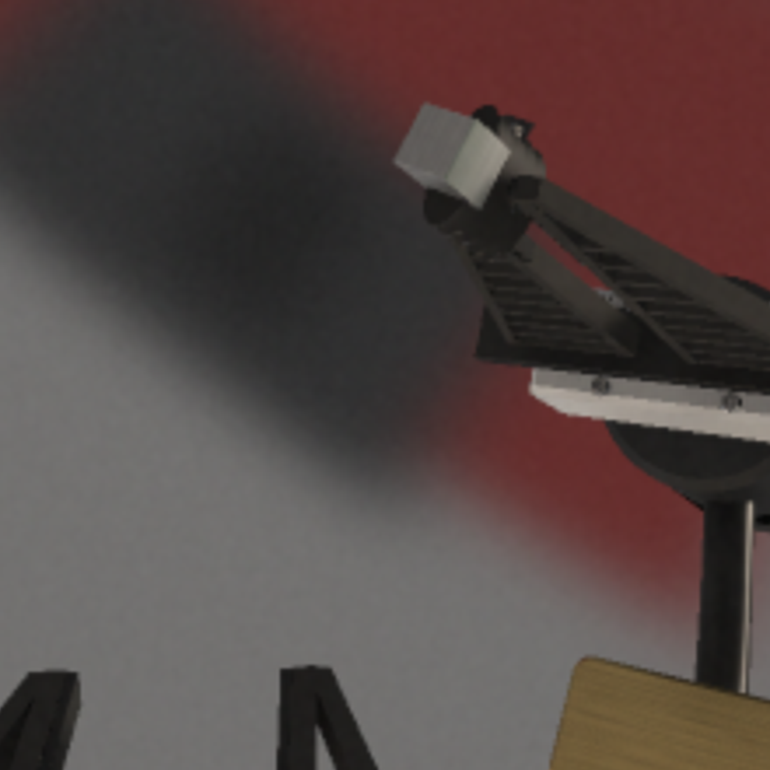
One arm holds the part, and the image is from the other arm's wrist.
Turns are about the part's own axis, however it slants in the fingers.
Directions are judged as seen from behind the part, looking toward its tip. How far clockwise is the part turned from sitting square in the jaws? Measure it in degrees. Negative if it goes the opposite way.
-17.5
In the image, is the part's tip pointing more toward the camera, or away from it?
toward
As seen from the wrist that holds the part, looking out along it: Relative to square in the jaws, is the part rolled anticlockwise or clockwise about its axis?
anticlockwise
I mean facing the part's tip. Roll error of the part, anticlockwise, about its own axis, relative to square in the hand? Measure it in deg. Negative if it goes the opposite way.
-17.5
